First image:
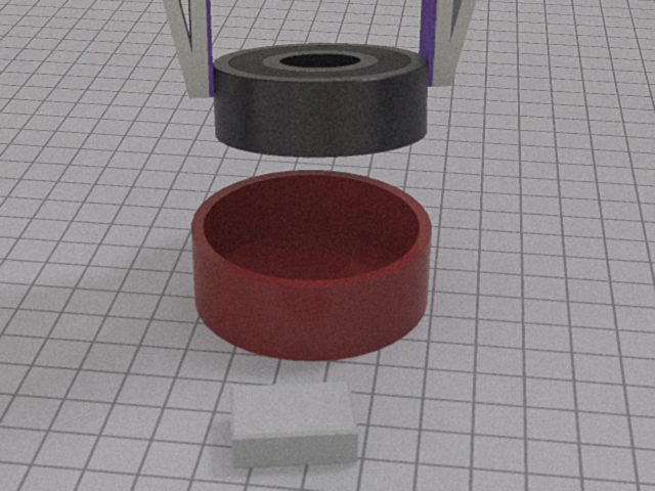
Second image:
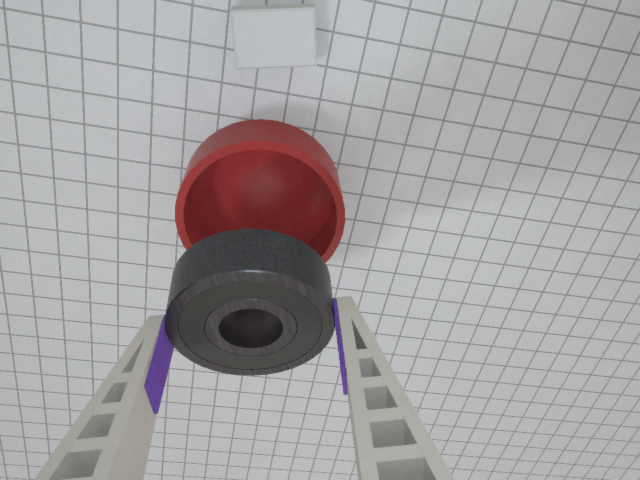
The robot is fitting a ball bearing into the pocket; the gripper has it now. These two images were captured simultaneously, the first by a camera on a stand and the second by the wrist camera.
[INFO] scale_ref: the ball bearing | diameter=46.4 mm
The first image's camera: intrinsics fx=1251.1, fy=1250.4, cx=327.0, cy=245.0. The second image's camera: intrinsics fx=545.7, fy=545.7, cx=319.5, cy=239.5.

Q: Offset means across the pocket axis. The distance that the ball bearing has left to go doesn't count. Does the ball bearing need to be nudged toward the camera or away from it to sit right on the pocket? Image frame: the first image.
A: Toward it
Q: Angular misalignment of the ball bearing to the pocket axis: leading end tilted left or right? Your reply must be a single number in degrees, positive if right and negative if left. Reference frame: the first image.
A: +1
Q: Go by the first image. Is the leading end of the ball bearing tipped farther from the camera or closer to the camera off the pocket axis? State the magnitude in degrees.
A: 11 degrees closer
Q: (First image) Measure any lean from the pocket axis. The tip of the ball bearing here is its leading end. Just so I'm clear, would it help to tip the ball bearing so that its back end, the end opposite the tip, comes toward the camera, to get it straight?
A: Yes
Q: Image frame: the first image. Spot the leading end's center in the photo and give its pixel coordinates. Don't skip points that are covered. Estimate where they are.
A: (321, 131)
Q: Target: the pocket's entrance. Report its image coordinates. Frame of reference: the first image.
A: (311, 223)
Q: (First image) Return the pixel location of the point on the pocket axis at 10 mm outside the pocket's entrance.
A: (311, 182)
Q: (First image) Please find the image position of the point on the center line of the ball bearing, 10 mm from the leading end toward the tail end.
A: (320, 85)
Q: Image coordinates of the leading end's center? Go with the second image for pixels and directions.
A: (252, 286)
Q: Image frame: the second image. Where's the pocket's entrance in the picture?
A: (261, 220)
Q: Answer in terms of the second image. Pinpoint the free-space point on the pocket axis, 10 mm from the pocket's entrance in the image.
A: (259, 237)
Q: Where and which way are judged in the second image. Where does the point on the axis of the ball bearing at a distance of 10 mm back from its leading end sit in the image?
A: (251, 313)
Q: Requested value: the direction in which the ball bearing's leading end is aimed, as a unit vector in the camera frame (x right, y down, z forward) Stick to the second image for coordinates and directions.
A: [-0.07, -0.69, 0.72]
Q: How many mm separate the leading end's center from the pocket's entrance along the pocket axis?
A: 15.7 mm
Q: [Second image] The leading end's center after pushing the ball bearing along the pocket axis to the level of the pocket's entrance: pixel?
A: (254, 257)
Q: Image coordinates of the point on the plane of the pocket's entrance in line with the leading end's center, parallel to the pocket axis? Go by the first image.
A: (320, 194)
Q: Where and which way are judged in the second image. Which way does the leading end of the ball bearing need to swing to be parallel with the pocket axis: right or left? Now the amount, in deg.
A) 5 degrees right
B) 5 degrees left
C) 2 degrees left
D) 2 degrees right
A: D
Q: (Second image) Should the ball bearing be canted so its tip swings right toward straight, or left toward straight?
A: Right
